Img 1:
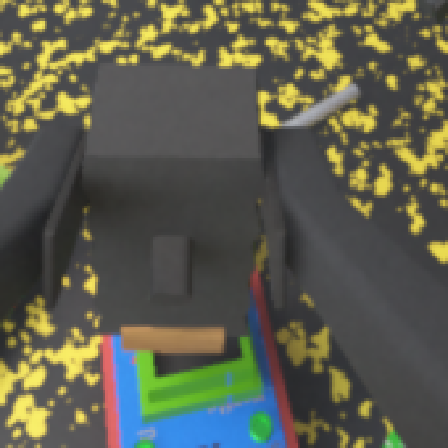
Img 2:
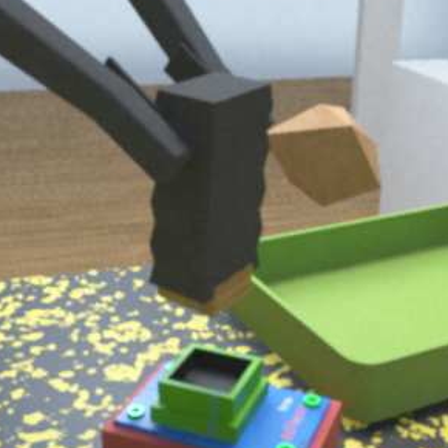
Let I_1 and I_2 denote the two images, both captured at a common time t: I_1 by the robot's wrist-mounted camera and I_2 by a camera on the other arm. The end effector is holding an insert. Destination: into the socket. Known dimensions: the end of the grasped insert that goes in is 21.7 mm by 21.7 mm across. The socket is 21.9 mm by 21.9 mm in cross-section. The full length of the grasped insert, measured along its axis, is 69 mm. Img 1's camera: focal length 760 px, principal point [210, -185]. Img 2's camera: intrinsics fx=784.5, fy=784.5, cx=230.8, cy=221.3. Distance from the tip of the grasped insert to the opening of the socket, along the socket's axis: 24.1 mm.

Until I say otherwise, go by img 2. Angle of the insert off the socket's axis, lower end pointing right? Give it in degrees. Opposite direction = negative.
-3

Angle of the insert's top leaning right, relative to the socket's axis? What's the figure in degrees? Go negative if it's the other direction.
+3

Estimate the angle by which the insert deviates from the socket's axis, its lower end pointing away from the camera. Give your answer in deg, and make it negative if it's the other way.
+3

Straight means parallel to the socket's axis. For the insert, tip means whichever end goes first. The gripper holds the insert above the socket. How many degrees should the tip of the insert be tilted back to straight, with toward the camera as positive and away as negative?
+3°

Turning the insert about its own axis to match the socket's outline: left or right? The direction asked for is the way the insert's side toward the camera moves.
right

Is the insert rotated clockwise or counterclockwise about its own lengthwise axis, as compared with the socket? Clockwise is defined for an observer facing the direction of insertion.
clockwise

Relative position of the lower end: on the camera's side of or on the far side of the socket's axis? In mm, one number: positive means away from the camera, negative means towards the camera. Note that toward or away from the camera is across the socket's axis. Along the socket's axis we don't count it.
+6

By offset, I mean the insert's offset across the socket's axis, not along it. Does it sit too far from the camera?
Yes.

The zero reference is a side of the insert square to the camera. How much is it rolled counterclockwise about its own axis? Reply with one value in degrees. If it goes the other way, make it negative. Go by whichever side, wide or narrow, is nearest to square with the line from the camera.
-33
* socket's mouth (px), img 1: [192, 318]
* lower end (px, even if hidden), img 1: [174, 301]
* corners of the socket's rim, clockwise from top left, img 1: [143, 281], [225, 264], [244, 358], [155, 379]
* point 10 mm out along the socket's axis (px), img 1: [192, 301]
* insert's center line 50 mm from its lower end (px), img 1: [175, 171]
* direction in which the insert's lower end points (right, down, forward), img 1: [-0.03, 0.85, 0.53]
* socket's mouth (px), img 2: [211, 369]
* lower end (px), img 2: [204, 294]
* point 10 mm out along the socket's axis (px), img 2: [211, 342]
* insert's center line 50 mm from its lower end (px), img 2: [212, 148]
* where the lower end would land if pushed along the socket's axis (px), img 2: [204, 359]
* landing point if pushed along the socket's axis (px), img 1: [175, 343]

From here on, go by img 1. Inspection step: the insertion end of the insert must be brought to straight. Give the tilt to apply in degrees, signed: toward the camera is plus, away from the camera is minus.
-4°

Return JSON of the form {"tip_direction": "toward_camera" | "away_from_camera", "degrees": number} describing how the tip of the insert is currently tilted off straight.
{"tip_direction": "toward_camera", "degrees": 4}
